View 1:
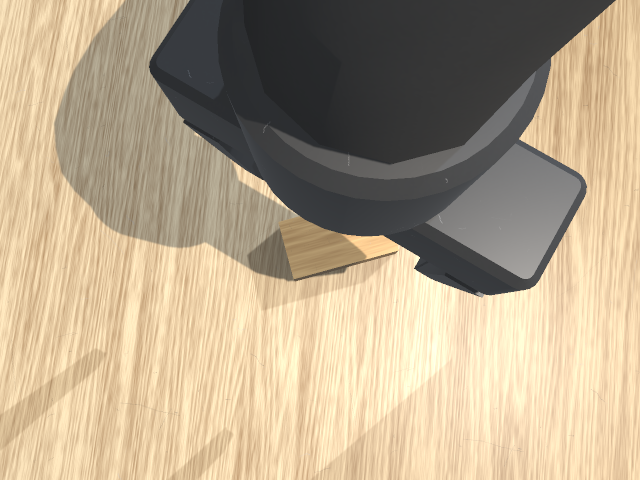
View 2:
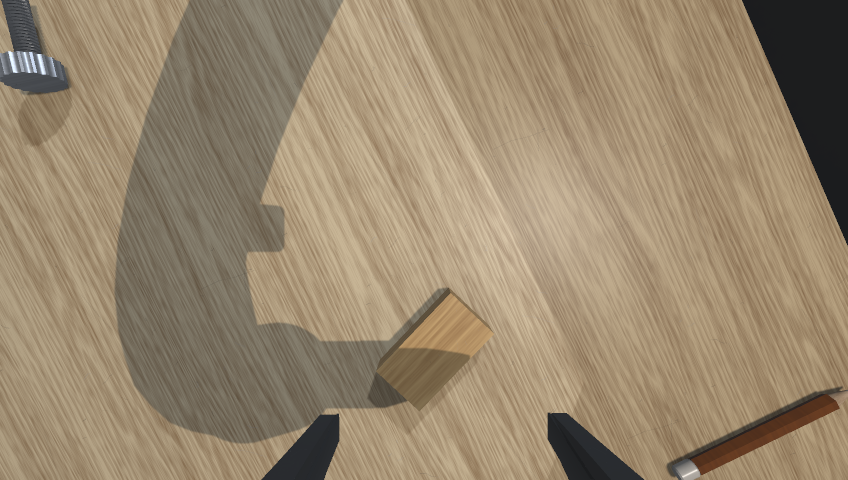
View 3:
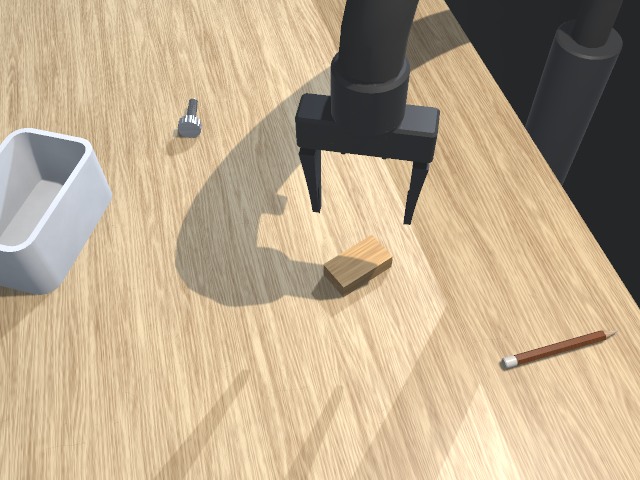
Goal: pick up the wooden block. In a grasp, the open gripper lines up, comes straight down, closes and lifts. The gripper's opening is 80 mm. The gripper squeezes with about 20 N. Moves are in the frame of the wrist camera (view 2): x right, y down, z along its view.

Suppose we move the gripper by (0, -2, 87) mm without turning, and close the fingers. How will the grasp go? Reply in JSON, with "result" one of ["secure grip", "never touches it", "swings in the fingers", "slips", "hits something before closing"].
{"result": "secure grip"}

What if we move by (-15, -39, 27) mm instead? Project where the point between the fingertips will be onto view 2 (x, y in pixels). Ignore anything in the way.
(406, 311)
